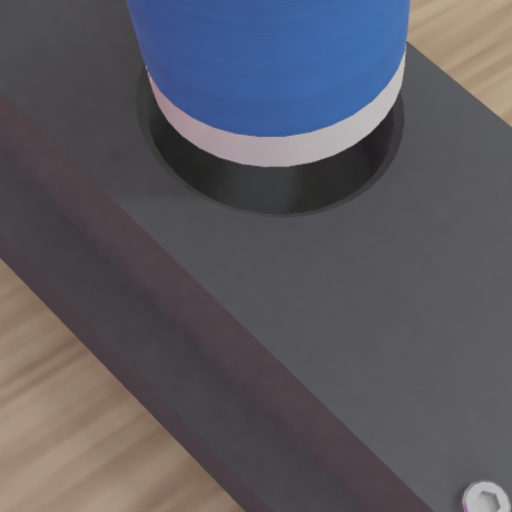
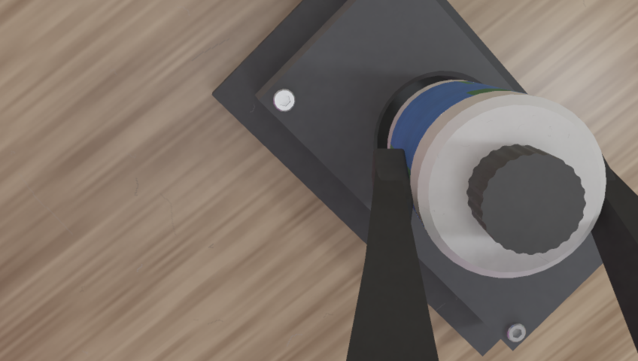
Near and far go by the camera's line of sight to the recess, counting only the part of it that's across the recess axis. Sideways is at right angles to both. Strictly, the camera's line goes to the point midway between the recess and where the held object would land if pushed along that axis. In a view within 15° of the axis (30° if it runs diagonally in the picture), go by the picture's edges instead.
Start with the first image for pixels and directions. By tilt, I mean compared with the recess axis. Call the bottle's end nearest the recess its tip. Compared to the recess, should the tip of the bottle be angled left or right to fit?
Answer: Left.
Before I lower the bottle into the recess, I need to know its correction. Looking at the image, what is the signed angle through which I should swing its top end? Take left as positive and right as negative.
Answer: -8°
